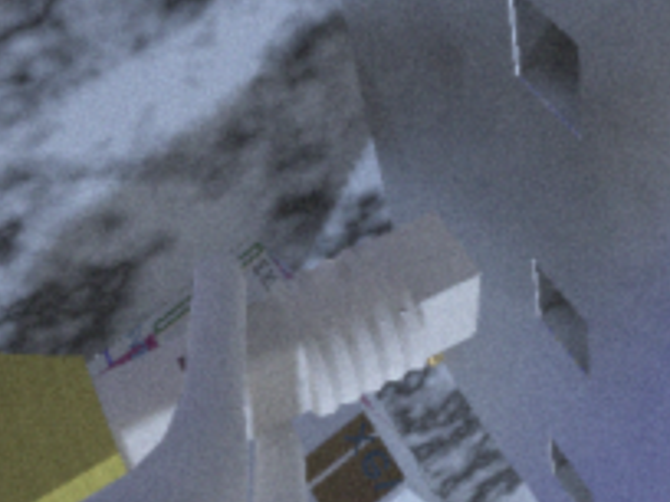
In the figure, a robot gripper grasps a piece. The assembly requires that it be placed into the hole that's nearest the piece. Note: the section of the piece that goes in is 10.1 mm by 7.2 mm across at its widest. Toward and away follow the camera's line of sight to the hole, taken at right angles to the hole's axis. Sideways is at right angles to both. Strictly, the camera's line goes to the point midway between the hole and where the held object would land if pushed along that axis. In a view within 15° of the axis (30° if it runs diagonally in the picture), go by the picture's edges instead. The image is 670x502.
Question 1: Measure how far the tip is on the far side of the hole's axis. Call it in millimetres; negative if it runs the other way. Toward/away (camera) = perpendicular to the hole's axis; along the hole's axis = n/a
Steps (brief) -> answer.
Tip at (456, 271), hole at (561, 320)
Gap along the axis ≈ 8.6 mm
Pushed straight in, it lands at (535, 224)
Its miss has a component of 30.9 px towards the camera
Scale that way ≈ 3.05 px/mm
Offset = 30.9 / 3.05 = 10.1 mm
So: -10.1
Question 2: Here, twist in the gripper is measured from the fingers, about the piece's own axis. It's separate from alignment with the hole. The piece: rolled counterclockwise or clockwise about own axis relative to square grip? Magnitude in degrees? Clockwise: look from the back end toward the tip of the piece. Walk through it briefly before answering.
Across its tip, its midline runs from (436, 242) to (478, 302)
Square in the fingers, that would run from (438, 256) to (476, 288)
So it's rolled about 29° clockwise
So: 29 degrees clockwise
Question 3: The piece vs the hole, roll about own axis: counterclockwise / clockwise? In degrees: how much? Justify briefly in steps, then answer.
Across its tip, its midline runs from (436, 242) to (478, 302)
Matched to the hole, that would run from (436, 244) to (478, 301)
So it's rolled about 3° clockwise
So: 3 degrees clockwise
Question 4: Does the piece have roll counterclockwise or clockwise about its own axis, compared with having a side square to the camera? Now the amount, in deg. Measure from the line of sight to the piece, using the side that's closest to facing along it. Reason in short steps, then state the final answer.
Across its tip, its midline runs from (436, 242) to (478, 302)
Square to the camera, that would run from (438, 236) to (475, 308)
So it's rolled about 26° counterclockwise
So: 26 degrees counterclockwise
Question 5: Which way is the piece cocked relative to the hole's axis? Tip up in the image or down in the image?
down
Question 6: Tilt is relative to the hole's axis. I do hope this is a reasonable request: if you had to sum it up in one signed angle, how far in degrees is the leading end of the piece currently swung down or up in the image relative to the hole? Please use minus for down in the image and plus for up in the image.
-4°
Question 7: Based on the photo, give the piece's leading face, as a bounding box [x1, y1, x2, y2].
[435, 213, 480, 329]
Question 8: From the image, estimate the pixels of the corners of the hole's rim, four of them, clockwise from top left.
(533, 261), (586, 323), (588, 377), (538, 317)
